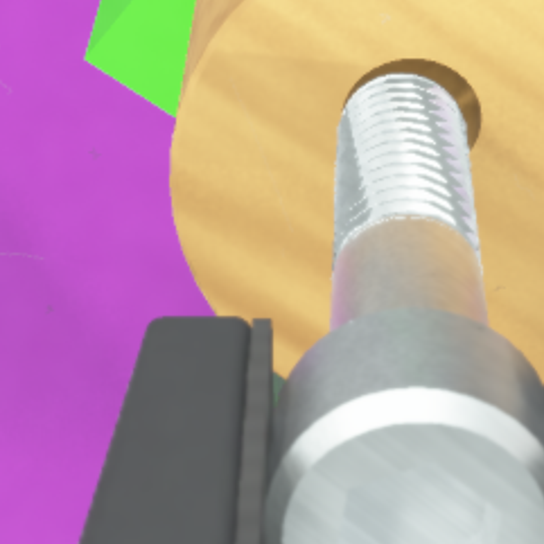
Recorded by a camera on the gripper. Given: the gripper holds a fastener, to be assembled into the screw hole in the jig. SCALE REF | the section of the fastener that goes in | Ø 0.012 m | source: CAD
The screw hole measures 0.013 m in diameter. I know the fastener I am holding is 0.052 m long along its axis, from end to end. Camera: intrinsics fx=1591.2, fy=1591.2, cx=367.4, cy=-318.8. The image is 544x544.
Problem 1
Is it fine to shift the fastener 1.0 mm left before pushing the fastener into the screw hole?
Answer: No. That move goes the wrong way. Tilt the fastener's tail end 7 degrees to the far side, pivoting on its tip. Shift the fastener 1.0 mm right. Then guide it straight in.
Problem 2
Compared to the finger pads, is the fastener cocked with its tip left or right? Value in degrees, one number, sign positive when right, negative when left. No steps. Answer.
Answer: 1
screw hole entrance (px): (411, 119)
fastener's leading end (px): (401, 129)
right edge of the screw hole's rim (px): (481, 114)
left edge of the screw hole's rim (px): (341, 124)
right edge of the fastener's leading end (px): (463, 125)
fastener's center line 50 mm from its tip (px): (416, 514)
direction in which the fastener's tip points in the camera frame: [0.00, -0.20, 0.98]
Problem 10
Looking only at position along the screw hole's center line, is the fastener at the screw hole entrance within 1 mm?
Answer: yes
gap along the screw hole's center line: 0.8 mm
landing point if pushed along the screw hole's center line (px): (401, 124)
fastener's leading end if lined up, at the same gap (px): (411, 124)
